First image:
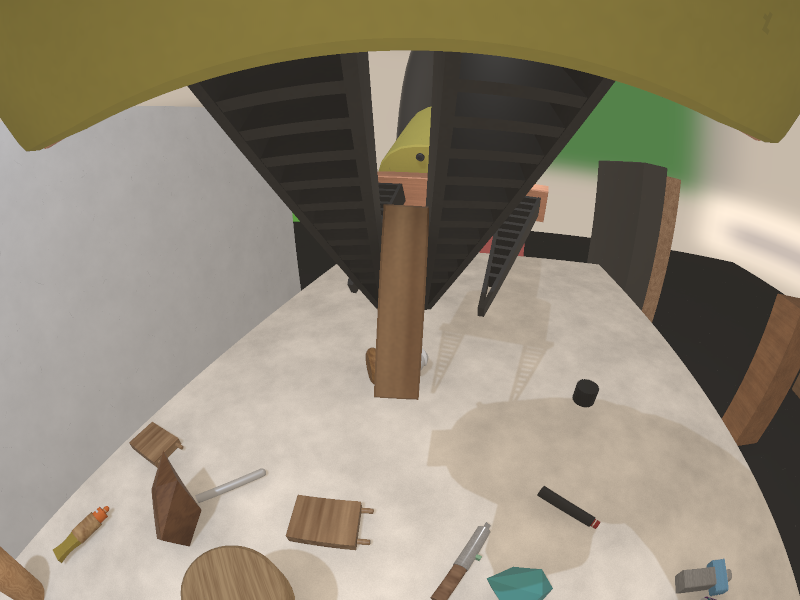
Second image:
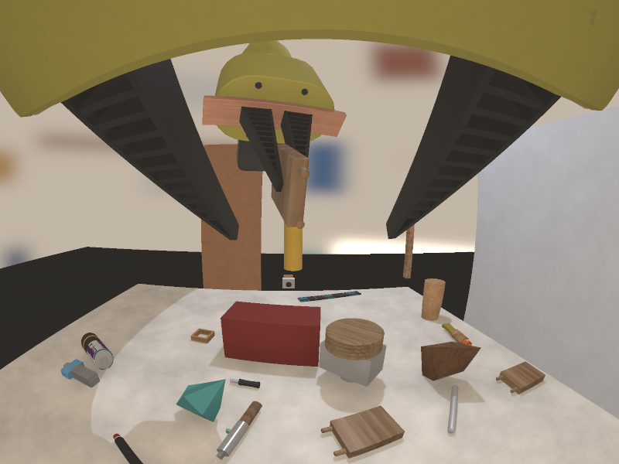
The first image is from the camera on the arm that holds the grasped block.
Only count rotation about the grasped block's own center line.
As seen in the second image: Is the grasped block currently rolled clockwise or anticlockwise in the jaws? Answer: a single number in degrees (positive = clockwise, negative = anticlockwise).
-3.6
